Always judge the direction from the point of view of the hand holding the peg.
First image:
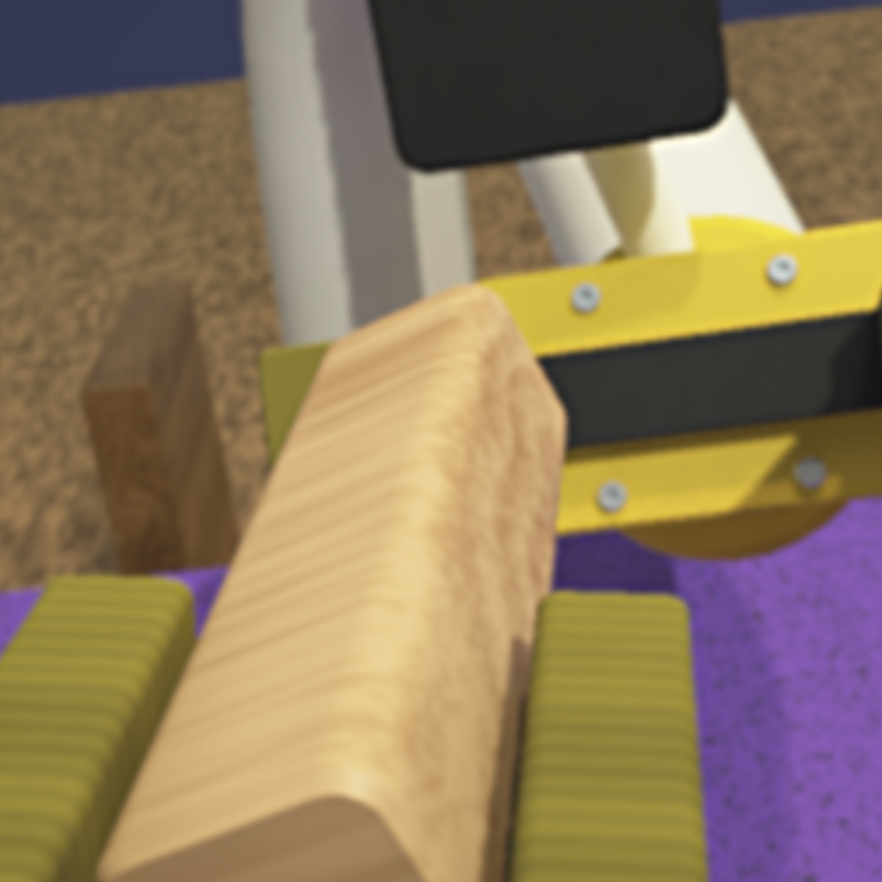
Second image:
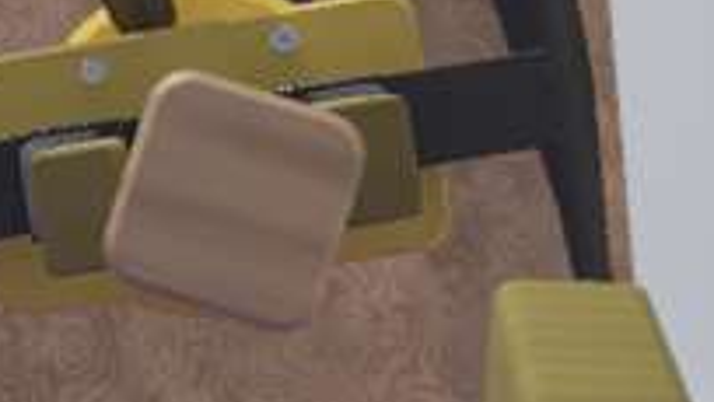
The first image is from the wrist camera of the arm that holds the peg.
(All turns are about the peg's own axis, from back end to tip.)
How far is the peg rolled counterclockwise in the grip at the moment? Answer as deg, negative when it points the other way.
27

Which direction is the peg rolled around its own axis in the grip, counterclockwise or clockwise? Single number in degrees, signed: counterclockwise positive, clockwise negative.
27

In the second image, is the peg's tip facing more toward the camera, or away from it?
toward
